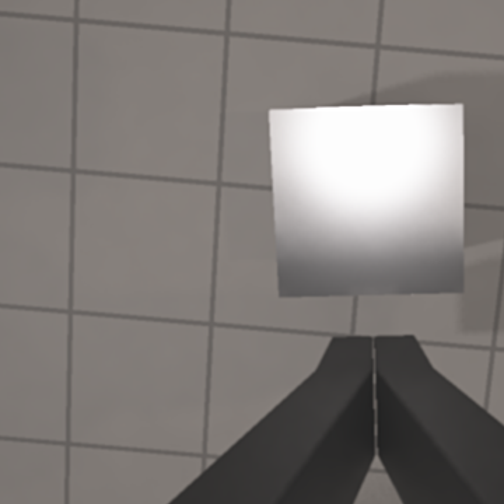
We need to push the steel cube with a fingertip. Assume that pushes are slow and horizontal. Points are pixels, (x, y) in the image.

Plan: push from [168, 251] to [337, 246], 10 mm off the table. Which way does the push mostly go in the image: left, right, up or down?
right

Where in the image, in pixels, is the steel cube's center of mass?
[368, 193]

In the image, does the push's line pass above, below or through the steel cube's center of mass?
Below it

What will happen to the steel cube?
It slides, and turns counterclockwise by about 25° (seen from above).
